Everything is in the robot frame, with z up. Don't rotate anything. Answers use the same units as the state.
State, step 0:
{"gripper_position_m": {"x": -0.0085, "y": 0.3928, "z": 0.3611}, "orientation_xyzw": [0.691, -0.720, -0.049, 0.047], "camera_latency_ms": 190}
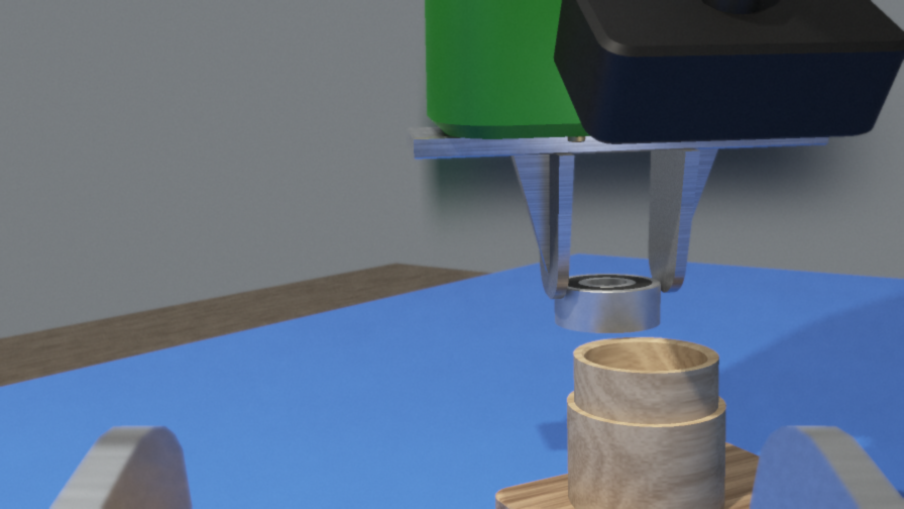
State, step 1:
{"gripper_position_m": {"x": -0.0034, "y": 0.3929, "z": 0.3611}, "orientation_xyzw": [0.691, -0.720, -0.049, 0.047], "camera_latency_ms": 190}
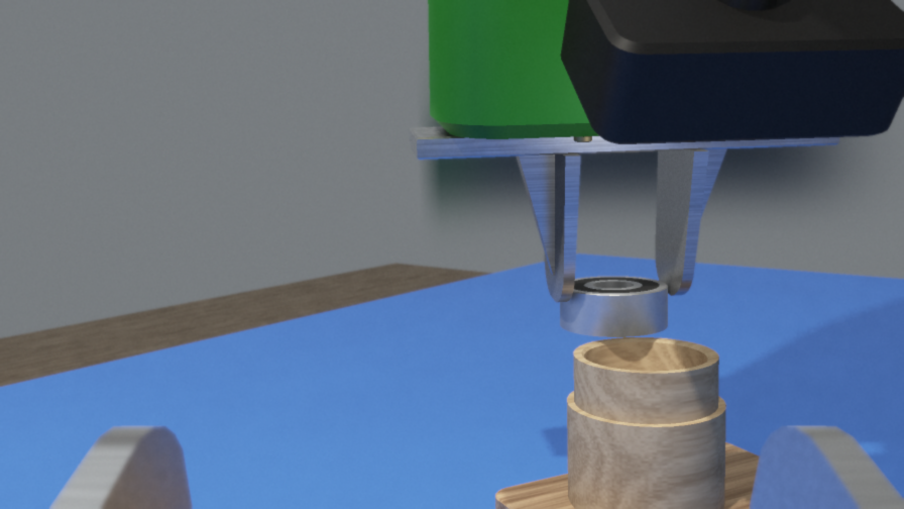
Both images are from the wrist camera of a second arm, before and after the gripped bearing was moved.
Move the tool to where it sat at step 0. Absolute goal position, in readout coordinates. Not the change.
{"x": -0.0085, "y": 0.3928, "z": 0.3611}
